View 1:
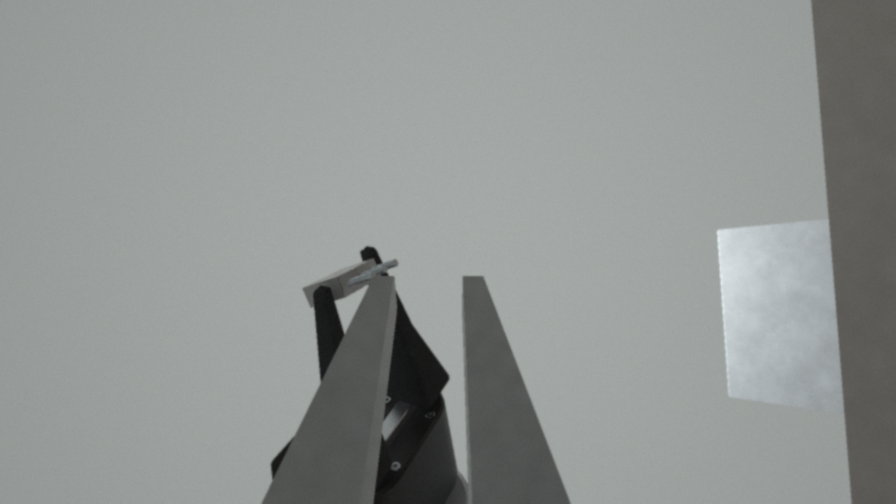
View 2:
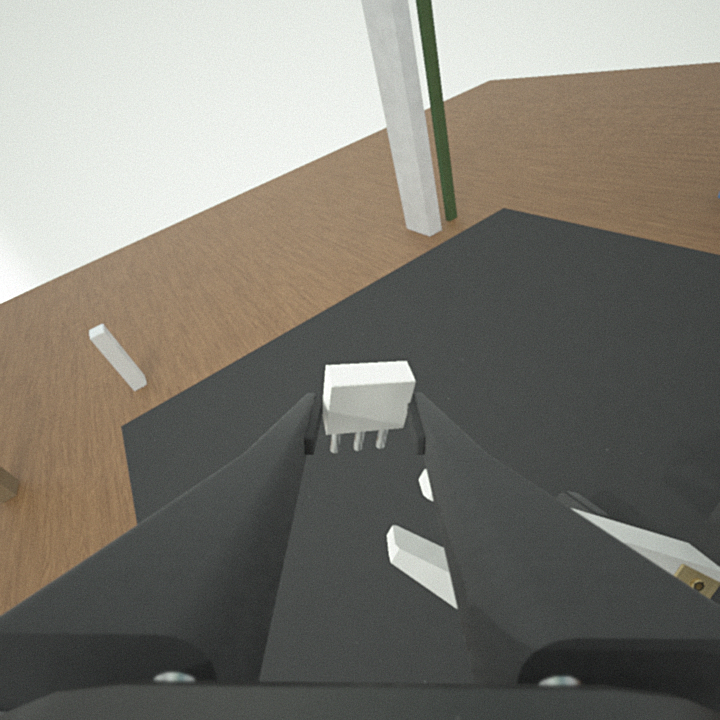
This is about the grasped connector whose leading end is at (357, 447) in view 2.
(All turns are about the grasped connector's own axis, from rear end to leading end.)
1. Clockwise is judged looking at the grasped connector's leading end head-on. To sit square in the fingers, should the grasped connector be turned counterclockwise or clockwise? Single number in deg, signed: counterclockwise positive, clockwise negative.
12

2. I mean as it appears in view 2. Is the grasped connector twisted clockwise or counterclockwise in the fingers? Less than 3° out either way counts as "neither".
Counterclockwise

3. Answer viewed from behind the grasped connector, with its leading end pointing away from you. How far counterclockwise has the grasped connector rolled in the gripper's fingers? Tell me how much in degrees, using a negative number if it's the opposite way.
12
